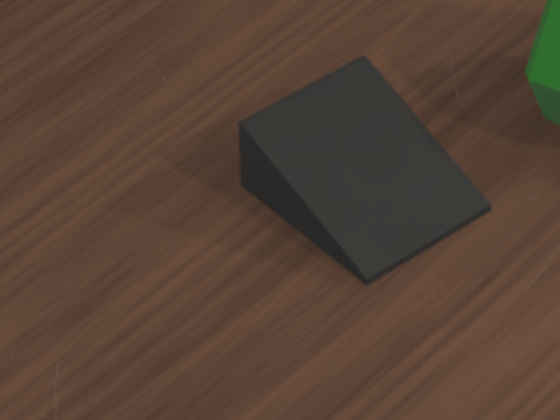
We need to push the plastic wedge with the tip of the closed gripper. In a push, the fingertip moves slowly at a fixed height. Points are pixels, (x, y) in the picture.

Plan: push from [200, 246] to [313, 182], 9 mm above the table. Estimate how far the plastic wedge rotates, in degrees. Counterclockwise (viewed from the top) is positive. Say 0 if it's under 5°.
0
